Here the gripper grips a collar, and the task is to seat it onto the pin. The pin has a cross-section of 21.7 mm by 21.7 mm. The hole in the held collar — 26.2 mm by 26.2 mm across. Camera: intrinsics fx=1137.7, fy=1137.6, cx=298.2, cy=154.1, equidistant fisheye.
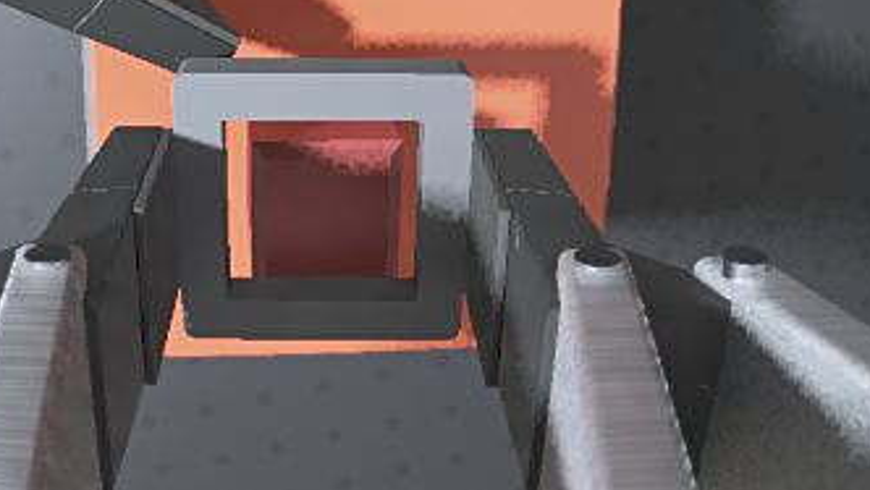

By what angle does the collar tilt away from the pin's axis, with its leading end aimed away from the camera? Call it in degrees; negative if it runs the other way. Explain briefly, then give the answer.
Leading end at [322, 192]
10 mm back along its center line: [322, 222]
If it were straight, that would be at [329, 217]
The difference has a component of 2.7 px away from the camera
At about 7.15 px/mm, that's 2.7 / 7.15 = 0.4 mm
Its tail end leans asin(0.4 / 10) = 2° that way, so its leading end points toward the camera
So: -2

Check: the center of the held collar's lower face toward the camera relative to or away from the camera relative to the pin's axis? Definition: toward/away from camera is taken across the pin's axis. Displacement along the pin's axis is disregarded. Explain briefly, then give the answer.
Leading end at [322, 192], pin at [327, 217]
Gap along the axis ≈ 3.0 mm
Pushed straight on, it lands at [320, 185]
Its miss has a component of 32.4 px toward the camera
Scale that way ≈ 6.61 px/mm
Offset = 32.4 / 6.61 = 4.9 mm
So: toward

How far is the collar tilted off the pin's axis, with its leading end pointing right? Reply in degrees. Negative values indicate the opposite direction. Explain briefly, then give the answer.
Leading end at [322, 192]
10 mm back along its center line: [322, 222]
If it were straight, that would be at [329, 217]
The difference has a component of 7.8 px left
At about 7.66 px/mm, that's 7.8 / 7.66 = 1.0 mm
Its tail end leans asin(1.0 / 10) = 6° that way, so its leading end points right
So: 6

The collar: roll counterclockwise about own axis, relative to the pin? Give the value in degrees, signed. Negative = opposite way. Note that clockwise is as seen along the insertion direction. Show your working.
Across its leading end, its midline runs from [183, 191] to [462, 193]
Matched to the pin, that would run from [183, 190] to [461, 194]
So it's rolled about 0°
So: 0

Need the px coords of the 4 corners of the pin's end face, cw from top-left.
[264, 159], [390, 157], [386, 273], [265, 276]

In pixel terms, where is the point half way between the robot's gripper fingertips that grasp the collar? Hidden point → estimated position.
[322, 207]

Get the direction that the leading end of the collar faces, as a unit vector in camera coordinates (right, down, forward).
[0.02, -0.35, 0.94]
